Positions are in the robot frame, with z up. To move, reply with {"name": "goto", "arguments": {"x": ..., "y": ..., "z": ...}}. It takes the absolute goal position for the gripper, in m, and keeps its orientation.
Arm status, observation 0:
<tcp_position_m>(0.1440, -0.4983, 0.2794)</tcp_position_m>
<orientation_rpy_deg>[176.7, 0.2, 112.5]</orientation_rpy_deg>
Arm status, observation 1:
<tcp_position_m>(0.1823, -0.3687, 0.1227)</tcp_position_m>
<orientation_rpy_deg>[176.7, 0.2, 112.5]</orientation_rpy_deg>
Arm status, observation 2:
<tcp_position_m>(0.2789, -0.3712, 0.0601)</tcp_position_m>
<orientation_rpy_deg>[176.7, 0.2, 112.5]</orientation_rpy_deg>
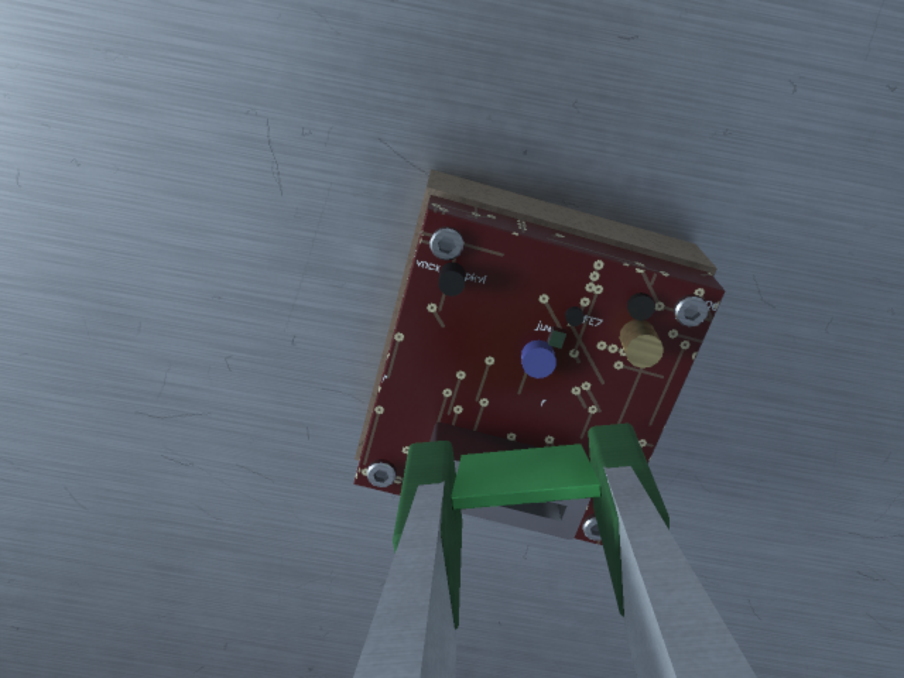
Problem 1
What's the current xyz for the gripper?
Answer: (0.2789, -0.3712, 0.0601)
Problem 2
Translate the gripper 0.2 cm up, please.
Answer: {"name": "goto", "arguments": {"x": 0.2789, "y": -0.3712, "z": 0.0621}}
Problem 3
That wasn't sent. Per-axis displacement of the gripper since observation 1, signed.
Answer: (0.0966, -0.0025, -0.0626)
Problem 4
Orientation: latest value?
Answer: [176.7, 0.2, 112.5]
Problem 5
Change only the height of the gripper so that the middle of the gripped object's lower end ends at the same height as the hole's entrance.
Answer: {"name": "goto", "arguments": {"x": 0.2789, "y": -0.3712, "z": 0.0596}}
